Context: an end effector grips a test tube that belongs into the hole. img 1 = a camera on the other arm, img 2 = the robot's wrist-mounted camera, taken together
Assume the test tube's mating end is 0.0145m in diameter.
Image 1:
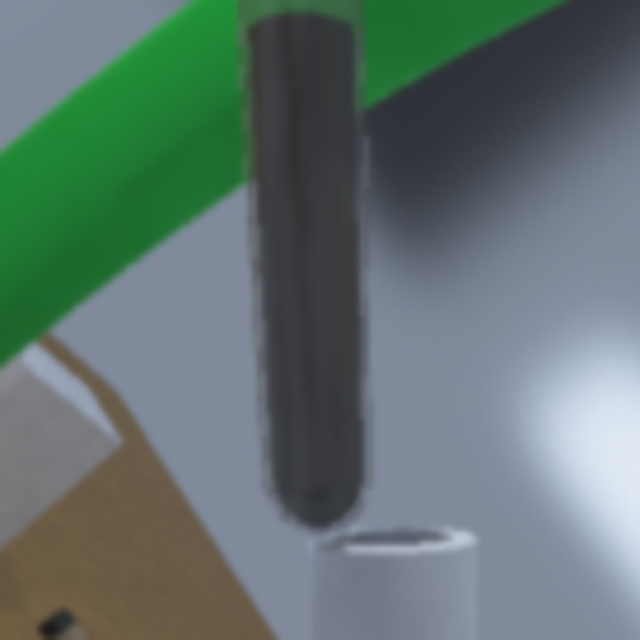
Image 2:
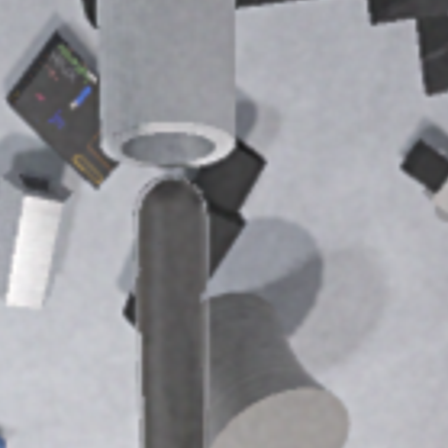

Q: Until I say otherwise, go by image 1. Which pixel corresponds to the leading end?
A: [319, 532]

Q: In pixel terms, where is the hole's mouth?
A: [392, 537]

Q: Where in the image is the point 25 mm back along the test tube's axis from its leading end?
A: [312, 331]

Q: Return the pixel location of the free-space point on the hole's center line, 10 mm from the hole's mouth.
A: [391, 463]

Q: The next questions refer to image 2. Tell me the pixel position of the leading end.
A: [169, 176]

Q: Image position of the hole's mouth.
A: [168, 149]

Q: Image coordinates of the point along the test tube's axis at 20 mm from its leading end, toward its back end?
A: [170, 287]

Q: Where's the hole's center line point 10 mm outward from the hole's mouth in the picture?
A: [168, 210]

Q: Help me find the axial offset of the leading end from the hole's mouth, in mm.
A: 1.5

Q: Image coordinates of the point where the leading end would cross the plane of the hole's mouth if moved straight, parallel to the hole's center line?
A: [169, 167]

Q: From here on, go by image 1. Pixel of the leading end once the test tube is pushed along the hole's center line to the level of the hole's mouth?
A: [320, 543]

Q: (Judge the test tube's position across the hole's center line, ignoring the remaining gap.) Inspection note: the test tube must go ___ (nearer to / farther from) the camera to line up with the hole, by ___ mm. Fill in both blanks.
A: Farther from, 4.4 mm

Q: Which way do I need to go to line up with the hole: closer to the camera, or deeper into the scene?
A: Deeper into the scene.

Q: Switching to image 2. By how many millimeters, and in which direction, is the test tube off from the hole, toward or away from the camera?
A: 10.8 mm away from the camera
